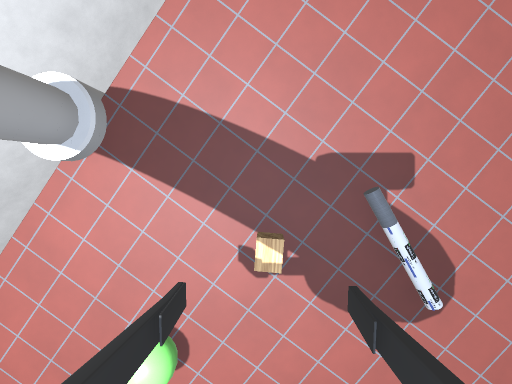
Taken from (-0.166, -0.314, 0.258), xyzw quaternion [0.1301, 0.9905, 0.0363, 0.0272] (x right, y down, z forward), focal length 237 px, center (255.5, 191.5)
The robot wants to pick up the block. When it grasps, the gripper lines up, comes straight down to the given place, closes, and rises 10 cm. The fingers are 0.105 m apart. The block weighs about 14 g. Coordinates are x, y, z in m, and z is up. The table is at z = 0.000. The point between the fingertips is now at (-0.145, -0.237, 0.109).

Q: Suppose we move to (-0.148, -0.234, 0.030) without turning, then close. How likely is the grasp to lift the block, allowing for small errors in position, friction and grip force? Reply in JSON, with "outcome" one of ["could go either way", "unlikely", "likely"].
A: {"outcome": "unlikely"}

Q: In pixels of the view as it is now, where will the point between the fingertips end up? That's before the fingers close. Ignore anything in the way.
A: (269, 256)

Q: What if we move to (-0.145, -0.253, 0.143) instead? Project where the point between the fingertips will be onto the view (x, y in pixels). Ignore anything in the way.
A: (257, 300)

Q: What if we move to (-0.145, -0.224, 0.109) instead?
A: (270, 314)
